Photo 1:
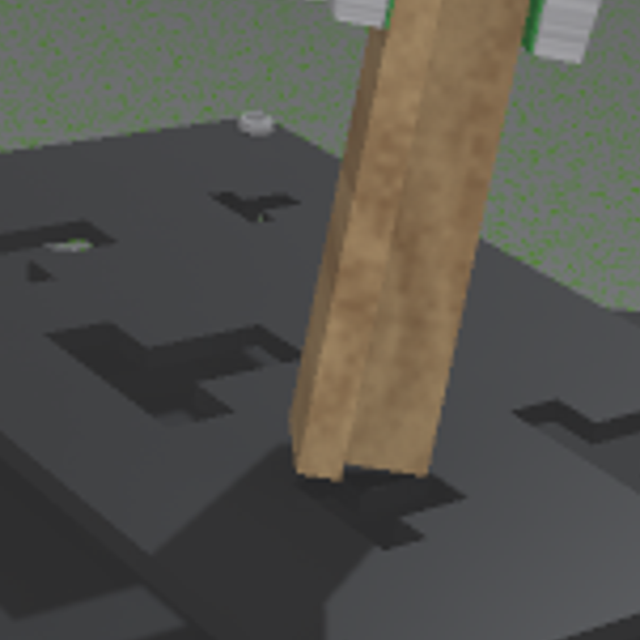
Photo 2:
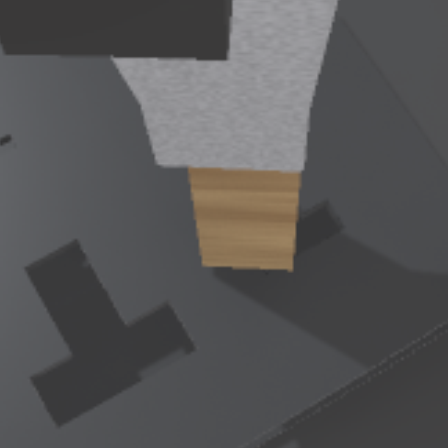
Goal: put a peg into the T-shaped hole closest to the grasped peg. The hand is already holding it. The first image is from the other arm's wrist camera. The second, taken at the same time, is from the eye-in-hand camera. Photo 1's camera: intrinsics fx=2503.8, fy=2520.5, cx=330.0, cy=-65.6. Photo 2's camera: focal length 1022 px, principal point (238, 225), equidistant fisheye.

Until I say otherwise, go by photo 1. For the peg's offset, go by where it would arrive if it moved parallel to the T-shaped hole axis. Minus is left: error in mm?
-5.5 mm

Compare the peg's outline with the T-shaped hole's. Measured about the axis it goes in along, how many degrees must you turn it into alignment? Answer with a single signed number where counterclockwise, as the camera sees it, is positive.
+35 degrees

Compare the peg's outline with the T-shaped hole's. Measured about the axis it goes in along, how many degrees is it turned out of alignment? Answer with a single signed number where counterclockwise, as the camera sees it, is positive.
-35 degrees

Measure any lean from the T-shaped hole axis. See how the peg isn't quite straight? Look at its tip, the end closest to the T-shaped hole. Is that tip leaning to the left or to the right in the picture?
Left

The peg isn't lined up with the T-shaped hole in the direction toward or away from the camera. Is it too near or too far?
Too far

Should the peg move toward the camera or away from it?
toward

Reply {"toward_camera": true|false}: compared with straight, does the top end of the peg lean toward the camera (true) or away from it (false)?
{"toward_camera": false}

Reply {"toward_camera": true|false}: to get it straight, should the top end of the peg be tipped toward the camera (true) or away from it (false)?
{"toward_camera": true}
